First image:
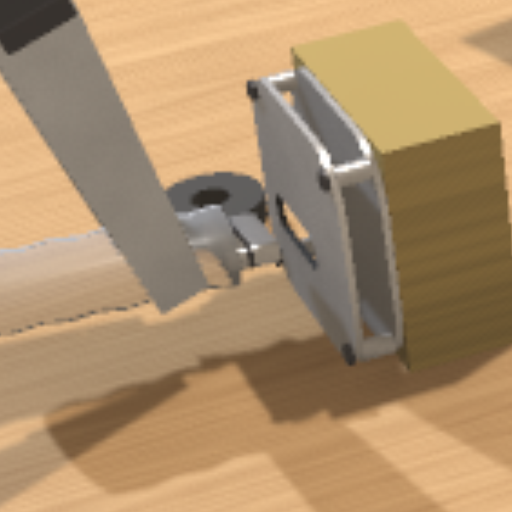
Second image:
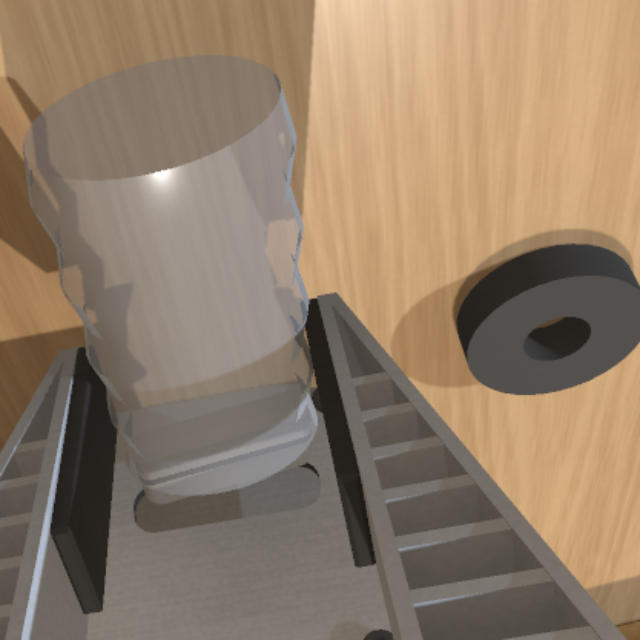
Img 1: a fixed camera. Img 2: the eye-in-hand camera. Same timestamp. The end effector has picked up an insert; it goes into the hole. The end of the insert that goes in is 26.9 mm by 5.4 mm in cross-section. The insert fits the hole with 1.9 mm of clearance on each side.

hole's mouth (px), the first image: (296, 231)
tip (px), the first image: (266, 236)
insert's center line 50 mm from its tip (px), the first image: (61, 279)
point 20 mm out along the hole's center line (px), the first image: (216, 253)
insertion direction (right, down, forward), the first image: [0.92, -0.26, 0.30]
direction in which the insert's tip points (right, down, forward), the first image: [0.94, -0.20, 0.28]
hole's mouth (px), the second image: (225, 496)
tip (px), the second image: (228, 471)
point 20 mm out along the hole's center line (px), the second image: (204, 425)
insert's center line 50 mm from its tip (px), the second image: (181, 253)
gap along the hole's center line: 7 mm
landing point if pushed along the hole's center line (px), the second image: (235, 494)
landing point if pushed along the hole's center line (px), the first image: (294, 229)

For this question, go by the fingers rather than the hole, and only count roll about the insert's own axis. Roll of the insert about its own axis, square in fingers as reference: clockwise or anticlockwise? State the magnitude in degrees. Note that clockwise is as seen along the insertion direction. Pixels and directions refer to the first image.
anticlockwise, 8°

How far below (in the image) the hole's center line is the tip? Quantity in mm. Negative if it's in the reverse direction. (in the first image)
-1

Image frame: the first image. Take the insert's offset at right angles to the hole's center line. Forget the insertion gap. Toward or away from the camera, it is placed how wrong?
Too far away from the camera

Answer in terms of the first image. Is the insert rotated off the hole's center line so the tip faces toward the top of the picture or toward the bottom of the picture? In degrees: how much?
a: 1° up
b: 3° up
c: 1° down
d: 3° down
d

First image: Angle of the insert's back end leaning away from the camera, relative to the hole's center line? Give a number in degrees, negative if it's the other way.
+1

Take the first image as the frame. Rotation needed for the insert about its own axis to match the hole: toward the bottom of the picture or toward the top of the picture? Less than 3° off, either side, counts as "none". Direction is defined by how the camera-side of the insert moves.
down

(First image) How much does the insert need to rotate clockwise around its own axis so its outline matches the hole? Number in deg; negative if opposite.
+9
